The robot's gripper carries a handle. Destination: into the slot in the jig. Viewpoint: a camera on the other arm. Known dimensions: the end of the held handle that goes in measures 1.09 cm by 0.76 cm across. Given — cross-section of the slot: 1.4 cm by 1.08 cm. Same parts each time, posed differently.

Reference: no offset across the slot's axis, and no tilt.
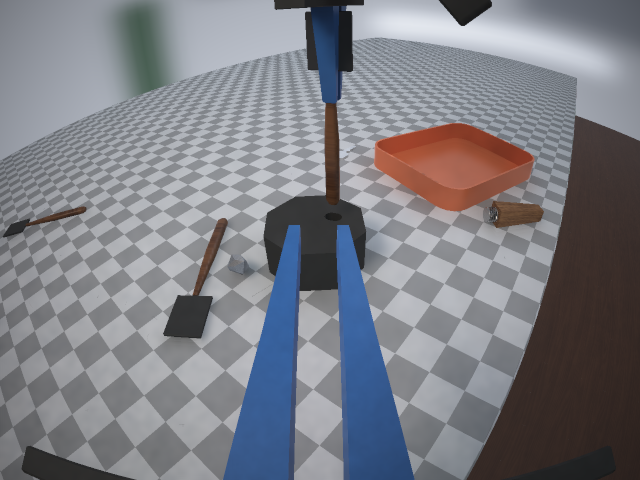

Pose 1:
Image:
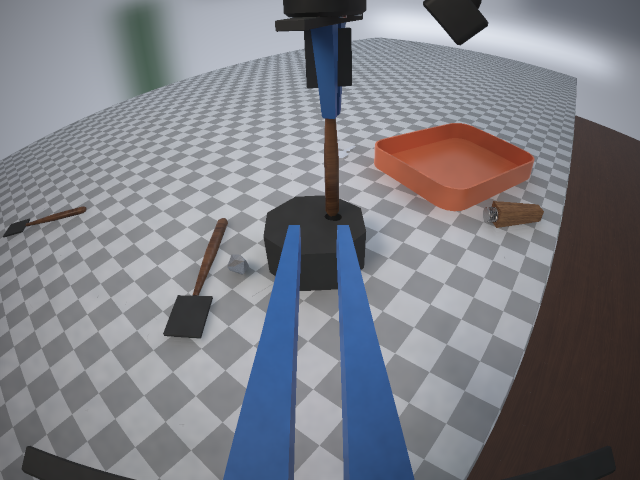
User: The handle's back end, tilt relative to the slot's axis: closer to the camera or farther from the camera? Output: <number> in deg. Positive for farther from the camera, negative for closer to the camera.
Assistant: 0
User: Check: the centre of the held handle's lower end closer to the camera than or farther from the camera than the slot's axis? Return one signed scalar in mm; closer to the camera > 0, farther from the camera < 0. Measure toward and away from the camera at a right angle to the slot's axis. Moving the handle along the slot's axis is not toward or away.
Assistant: -1.6
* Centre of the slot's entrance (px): (333, 216)
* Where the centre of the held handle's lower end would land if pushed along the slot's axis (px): (332, 215)
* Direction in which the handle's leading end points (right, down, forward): [0.04, 0.78, 0.63]

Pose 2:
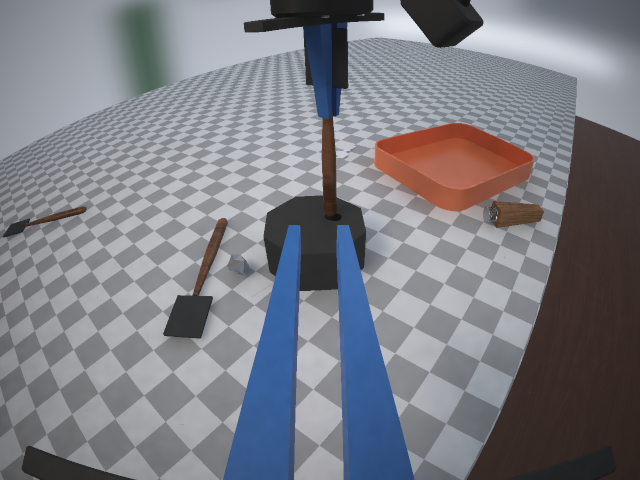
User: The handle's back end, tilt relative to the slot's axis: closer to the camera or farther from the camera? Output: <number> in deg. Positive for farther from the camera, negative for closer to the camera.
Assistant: 0
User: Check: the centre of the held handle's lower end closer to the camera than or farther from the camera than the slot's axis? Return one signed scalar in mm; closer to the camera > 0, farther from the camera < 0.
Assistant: -0.9
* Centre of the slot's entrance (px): (333, 216)
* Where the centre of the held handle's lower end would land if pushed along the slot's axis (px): (330, 216)
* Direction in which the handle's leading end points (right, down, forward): [0.04, 0.78, 0.63]

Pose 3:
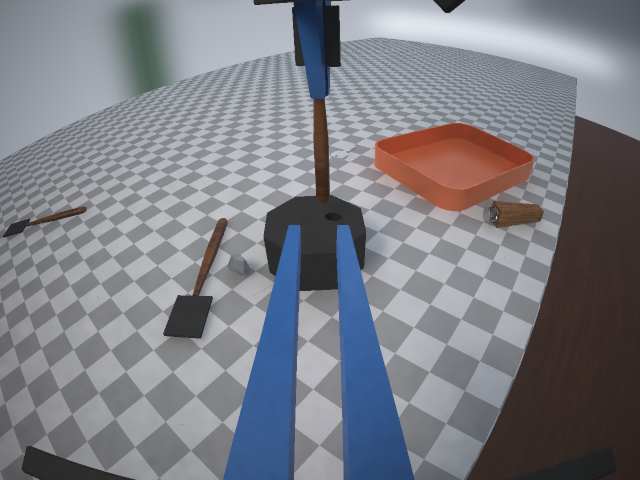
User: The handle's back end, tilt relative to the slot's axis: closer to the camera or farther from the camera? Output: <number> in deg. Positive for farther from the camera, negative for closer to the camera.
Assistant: 0
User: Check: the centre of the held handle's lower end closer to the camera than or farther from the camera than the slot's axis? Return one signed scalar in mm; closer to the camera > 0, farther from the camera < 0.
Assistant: 1.5
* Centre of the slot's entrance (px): (333, 216)
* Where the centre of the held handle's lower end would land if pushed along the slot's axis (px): (323, 218)
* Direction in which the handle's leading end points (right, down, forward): [0.04, 0.78, 0.63]
